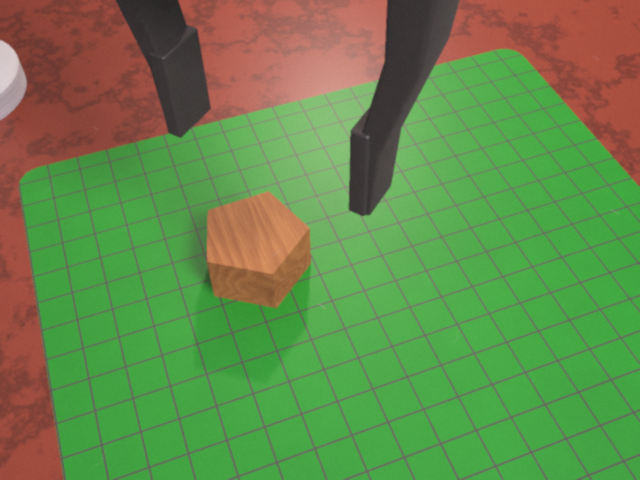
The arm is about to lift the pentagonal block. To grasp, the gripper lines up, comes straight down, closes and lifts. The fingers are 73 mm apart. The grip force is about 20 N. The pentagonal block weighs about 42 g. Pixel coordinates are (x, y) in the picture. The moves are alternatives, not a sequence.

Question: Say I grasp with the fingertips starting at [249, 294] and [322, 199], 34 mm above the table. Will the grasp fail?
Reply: Yes.

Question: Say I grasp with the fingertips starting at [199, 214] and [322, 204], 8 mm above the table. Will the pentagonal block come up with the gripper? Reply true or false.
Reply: false

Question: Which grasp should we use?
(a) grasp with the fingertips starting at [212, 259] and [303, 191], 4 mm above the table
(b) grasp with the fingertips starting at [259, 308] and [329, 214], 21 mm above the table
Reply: (b)

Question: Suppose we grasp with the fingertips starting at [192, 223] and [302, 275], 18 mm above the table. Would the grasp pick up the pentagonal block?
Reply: Yes

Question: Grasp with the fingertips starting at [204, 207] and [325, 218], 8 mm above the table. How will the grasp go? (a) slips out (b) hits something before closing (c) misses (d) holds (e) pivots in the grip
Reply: a

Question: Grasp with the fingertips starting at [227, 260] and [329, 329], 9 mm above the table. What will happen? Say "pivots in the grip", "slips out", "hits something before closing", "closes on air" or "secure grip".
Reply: hits something before closing

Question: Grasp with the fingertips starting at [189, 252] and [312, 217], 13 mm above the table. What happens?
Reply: It's held firmly, and lifts cleanly.

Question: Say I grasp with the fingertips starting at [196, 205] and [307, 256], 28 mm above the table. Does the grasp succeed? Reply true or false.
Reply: true

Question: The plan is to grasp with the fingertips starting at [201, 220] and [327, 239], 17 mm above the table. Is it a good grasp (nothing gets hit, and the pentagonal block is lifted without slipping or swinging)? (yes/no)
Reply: yes

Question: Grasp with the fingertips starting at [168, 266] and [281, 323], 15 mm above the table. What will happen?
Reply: A finger catches its edge, and pushes it aside.
